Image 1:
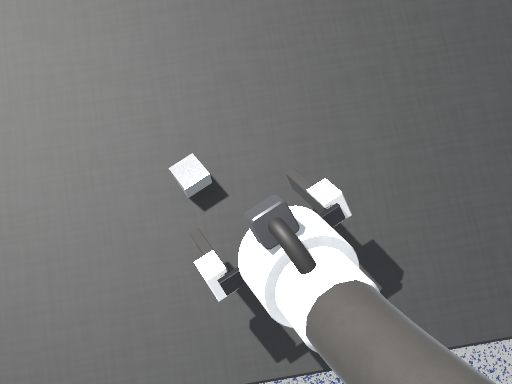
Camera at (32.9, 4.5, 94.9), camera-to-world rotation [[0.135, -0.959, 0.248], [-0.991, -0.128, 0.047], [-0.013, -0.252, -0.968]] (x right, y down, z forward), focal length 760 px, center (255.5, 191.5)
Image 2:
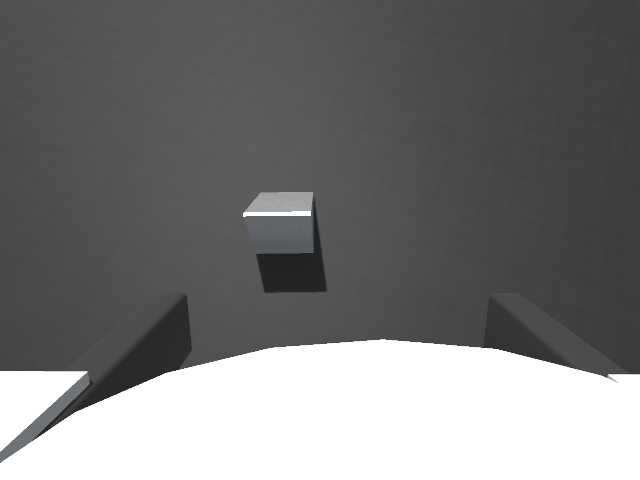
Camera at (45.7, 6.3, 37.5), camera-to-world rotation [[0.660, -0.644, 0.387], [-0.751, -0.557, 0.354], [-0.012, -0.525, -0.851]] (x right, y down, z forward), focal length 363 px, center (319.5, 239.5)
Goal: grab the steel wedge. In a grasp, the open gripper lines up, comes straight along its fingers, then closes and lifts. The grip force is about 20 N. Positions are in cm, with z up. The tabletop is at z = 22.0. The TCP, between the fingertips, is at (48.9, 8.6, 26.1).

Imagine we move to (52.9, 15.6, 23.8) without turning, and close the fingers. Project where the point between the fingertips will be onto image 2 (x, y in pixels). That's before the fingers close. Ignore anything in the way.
(276, 186)

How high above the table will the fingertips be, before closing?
1.8 cm

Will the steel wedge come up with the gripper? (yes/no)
yes

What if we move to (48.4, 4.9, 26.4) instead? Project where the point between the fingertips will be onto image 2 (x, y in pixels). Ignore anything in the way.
(426, 417)

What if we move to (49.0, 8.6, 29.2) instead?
(341, 280)

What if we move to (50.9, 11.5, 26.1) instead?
(308, 233)

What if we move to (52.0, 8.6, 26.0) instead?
(390, 261)
